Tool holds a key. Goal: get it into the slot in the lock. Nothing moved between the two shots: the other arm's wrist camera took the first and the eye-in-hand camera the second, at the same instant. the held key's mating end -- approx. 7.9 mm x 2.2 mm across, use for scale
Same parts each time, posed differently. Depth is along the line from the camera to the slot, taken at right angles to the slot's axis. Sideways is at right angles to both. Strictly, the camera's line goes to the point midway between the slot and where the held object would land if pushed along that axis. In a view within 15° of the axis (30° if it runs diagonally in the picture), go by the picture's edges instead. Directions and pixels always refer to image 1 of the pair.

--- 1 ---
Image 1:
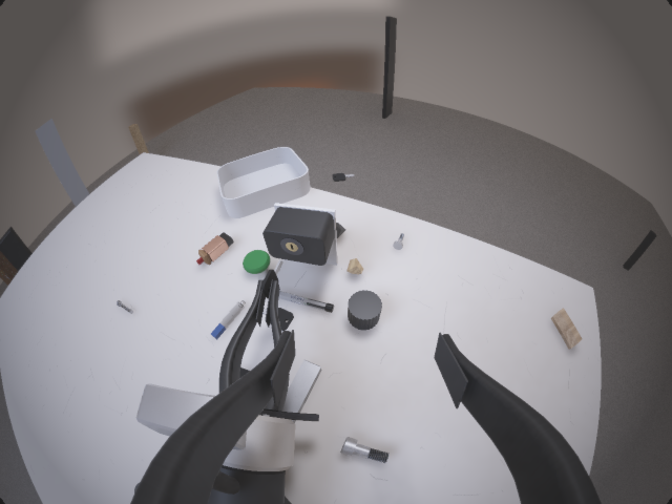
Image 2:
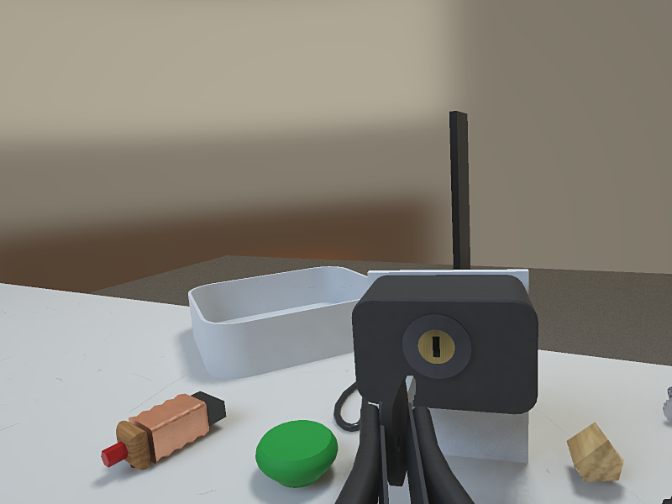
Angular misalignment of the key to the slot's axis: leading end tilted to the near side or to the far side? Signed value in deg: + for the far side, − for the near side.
-1

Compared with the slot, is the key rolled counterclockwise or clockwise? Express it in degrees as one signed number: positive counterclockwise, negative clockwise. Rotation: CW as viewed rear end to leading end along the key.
+4

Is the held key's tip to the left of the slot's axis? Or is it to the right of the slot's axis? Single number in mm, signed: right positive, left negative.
-3.5

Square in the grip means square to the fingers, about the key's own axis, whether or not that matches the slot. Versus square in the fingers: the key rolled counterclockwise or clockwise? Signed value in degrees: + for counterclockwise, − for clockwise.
+9

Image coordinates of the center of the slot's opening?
x=291, y=246

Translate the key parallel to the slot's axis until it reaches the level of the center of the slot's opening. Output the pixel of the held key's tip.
x=286, y=250

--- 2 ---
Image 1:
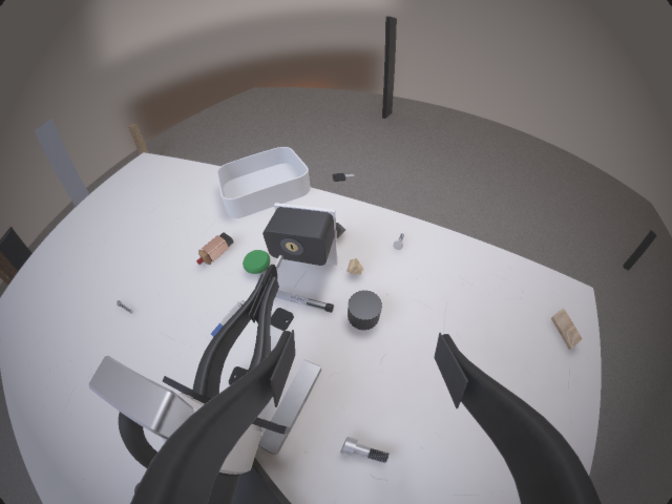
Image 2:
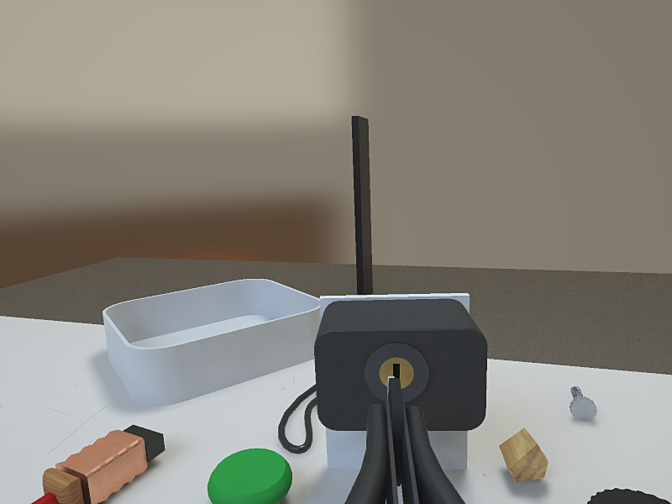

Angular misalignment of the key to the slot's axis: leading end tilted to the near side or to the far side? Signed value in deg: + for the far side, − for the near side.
+1

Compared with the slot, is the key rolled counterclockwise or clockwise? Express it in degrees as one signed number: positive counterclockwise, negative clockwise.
-3

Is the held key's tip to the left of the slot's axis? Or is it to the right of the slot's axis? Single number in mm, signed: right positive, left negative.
-5.3

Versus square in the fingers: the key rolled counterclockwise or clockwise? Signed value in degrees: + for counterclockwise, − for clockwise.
0

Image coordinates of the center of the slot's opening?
x=291, y=246

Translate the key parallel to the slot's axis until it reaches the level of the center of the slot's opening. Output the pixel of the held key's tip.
x=288, y=243

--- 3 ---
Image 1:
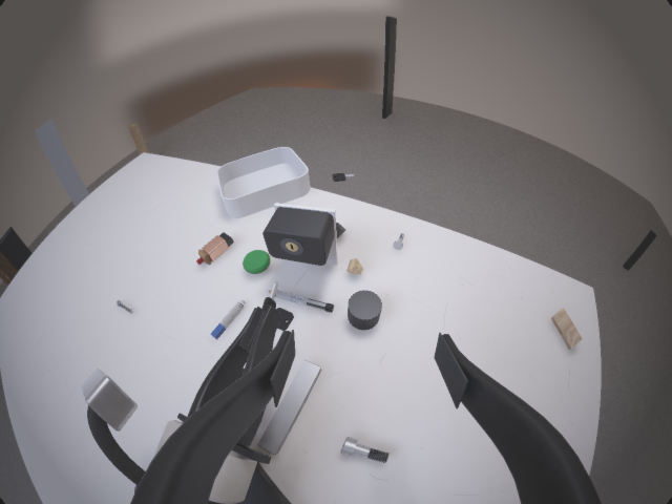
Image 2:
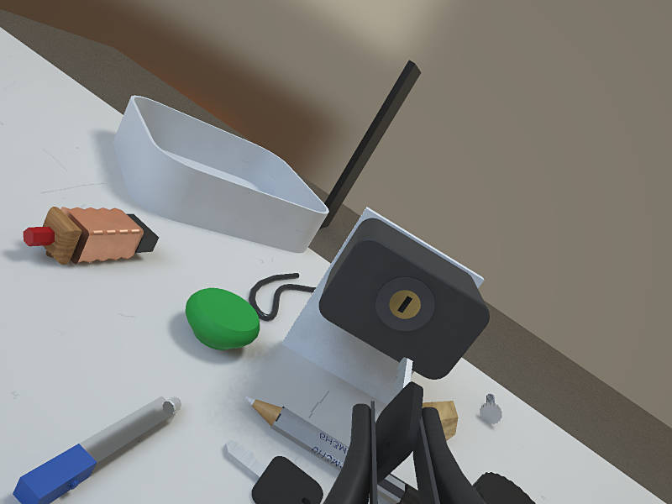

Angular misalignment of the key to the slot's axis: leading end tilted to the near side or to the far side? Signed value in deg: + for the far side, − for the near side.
-13

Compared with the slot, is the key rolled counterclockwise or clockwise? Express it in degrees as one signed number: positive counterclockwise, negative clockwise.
+1

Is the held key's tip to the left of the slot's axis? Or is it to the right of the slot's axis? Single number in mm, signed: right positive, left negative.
+0.9

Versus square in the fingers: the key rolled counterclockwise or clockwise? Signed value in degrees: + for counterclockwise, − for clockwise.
-28

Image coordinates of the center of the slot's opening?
x=291, y=246

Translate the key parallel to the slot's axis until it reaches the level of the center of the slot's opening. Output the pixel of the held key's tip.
x=292, y=248
